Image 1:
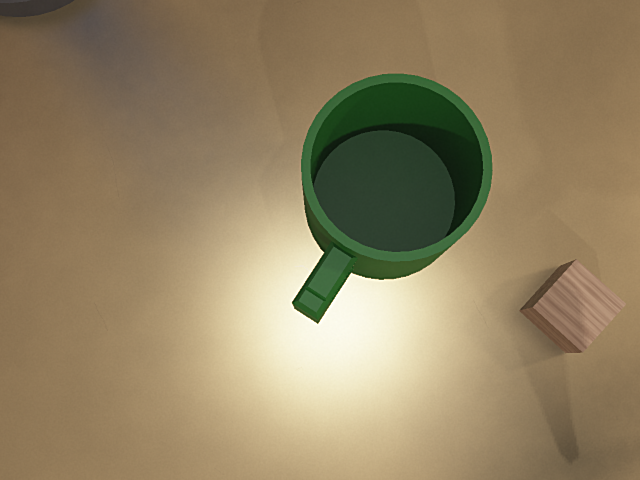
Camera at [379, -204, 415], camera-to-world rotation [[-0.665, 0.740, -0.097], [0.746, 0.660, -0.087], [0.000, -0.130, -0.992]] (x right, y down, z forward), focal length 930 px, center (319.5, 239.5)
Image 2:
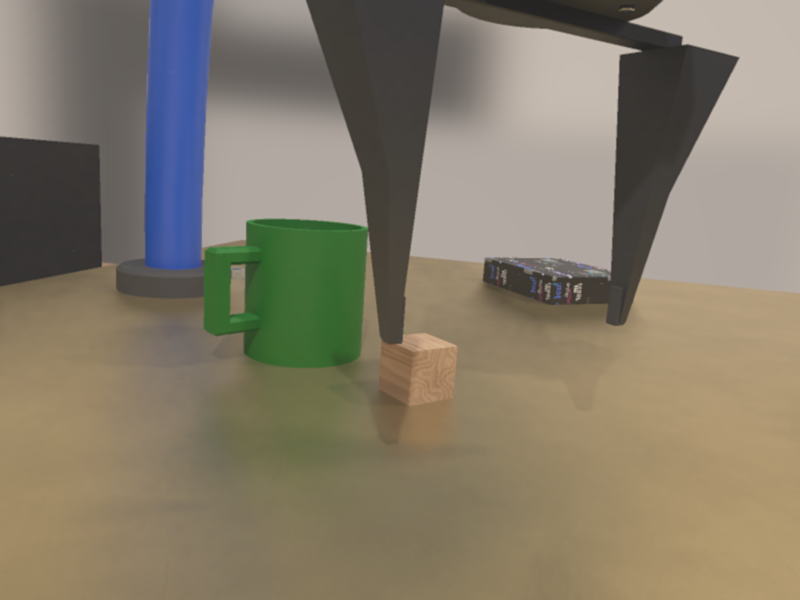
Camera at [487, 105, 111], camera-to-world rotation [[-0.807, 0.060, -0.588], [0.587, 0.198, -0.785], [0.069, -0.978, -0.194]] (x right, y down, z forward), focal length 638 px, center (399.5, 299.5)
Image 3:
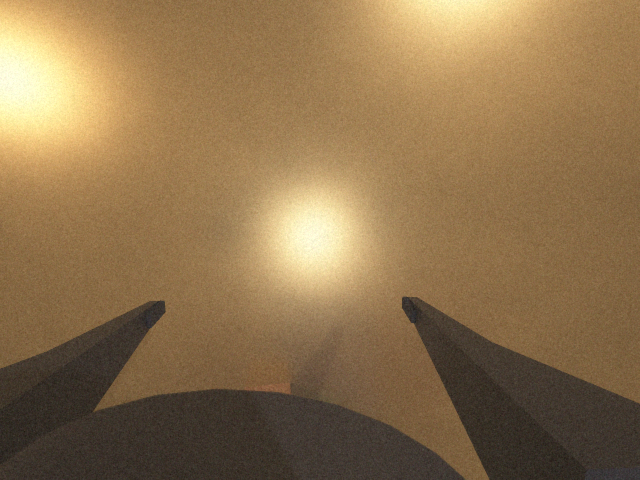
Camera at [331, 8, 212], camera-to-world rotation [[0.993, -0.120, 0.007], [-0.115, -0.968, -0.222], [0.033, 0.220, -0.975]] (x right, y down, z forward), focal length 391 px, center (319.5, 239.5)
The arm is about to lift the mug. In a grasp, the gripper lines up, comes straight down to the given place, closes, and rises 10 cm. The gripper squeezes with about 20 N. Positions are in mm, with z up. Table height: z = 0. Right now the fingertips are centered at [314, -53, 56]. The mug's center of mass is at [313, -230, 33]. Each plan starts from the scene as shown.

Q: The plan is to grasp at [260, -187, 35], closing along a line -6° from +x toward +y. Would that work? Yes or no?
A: No

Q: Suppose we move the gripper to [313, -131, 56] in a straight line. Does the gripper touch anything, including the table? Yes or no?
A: No

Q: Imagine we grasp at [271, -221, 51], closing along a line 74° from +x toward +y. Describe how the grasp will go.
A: A finger catches its edge, and pushes it aside.

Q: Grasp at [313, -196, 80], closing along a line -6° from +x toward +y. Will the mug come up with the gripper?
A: No

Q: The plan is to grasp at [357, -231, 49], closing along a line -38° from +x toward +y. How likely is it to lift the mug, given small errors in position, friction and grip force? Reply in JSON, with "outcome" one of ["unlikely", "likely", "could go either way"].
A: {"outcome": "unlikely"}

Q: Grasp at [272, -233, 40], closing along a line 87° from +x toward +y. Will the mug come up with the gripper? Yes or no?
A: No
